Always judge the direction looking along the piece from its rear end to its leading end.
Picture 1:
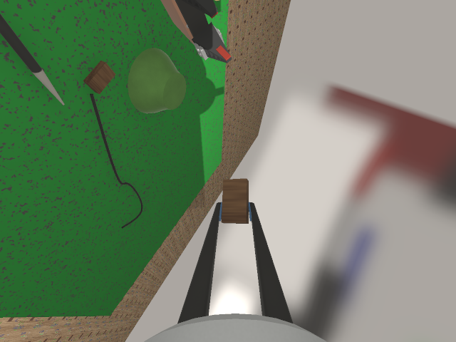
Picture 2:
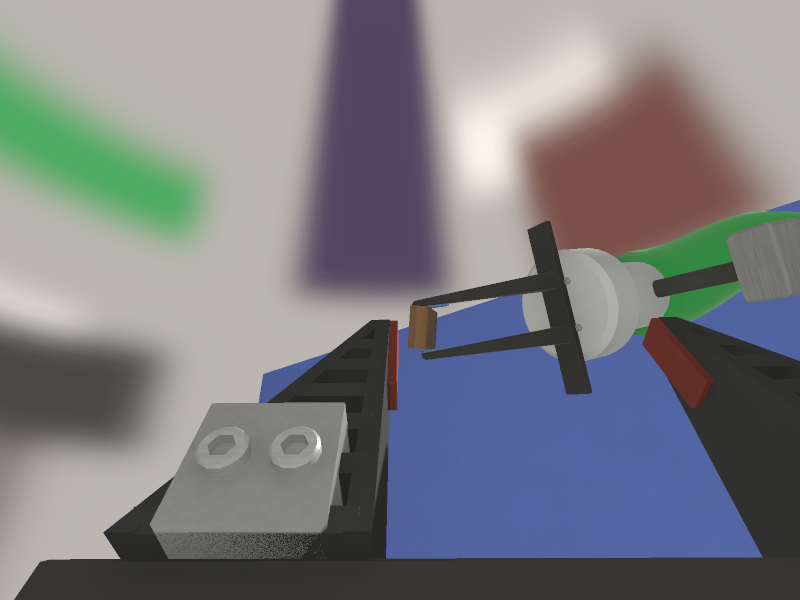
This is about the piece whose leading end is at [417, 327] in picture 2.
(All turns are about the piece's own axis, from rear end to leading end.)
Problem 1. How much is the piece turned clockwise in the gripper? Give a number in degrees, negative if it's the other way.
-15
